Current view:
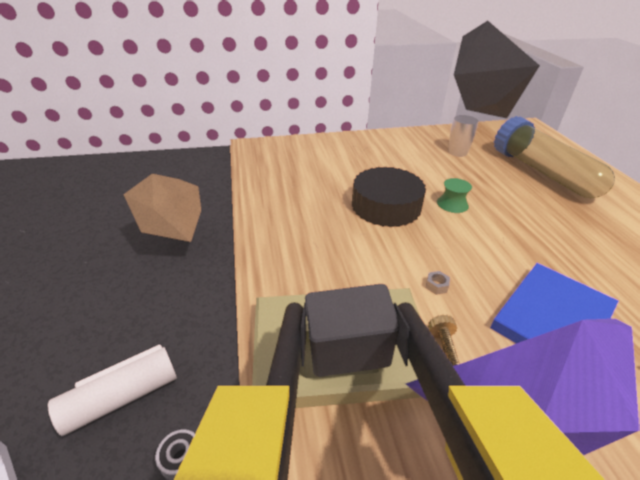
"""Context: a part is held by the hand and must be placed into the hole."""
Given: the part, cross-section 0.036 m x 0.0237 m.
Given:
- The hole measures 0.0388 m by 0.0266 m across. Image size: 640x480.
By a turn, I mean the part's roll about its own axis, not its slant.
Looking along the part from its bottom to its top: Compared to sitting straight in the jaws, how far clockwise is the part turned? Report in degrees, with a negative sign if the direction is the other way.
+7
